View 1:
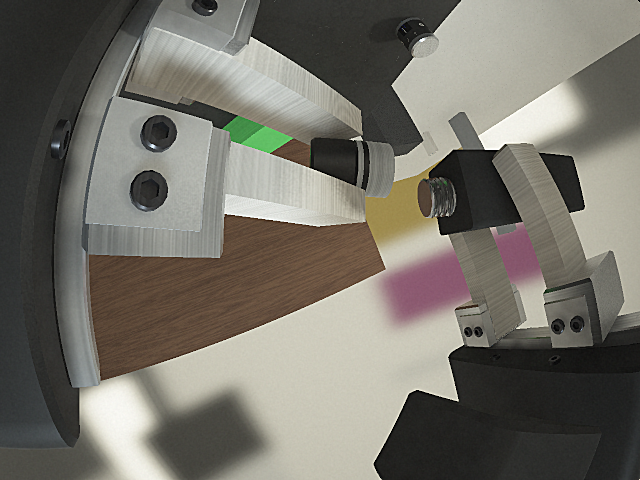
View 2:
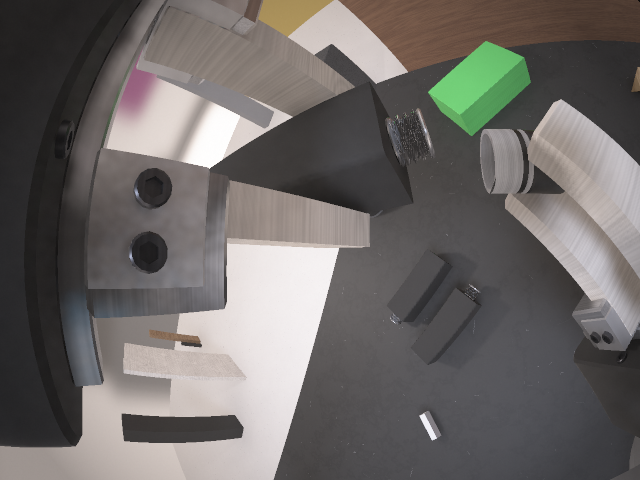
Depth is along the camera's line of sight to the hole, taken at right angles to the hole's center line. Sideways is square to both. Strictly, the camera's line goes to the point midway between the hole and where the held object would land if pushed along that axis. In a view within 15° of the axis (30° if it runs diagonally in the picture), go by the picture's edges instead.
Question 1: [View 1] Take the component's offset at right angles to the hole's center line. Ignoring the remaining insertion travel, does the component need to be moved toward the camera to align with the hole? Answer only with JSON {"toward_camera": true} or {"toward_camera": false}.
{"toward_camera": true}

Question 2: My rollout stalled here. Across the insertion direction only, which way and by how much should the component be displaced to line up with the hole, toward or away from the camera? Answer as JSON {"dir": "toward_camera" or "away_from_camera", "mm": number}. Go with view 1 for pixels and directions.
{"dir": "toward_camera", "mm": 3.0}

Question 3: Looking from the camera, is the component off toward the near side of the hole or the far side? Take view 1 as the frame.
Far side

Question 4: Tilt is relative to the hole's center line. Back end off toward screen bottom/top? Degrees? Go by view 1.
Toward screen top, 11°

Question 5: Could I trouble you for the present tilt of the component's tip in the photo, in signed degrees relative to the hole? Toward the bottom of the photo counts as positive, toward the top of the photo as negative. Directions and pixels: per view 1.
+11°

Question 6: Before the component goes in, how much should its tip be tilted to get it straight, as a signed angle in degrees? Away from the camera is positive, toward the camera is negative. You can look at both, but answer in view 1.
-4°

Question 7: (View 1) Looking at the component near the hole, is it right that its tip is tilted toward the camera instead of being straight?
No

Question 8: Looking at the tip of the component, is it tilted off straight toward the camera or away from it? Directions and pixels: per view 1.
Away

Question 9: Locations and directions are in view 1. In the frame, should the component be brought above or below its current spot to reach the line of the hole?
Above

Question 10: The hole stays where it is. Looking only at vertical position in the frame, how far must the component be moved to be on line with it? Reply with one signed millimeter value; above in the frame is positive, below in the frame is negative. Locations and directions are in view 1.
+9.1 mm
